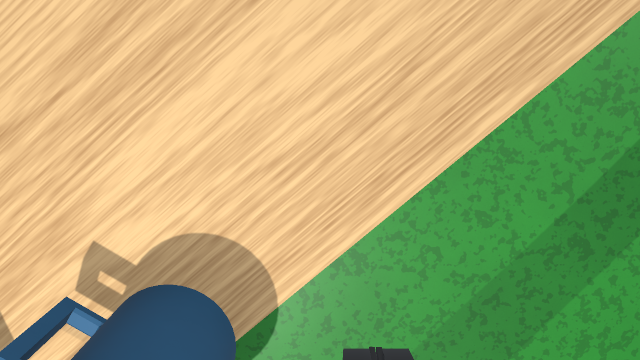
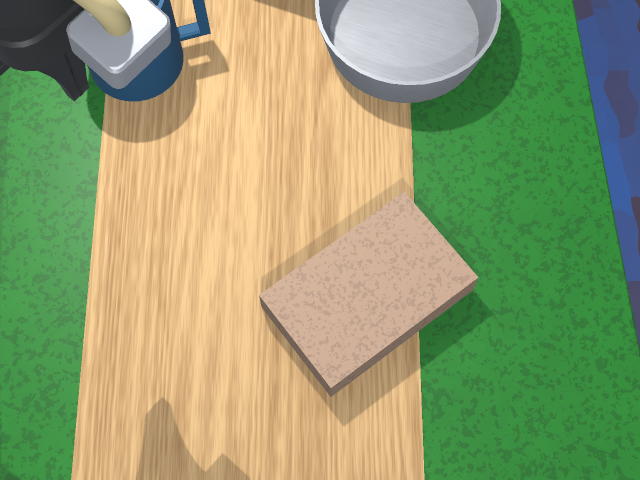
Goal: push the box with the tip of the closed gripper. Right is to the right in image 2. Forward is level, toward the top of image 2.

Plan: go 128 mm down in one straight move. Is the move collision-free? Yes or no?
Yes
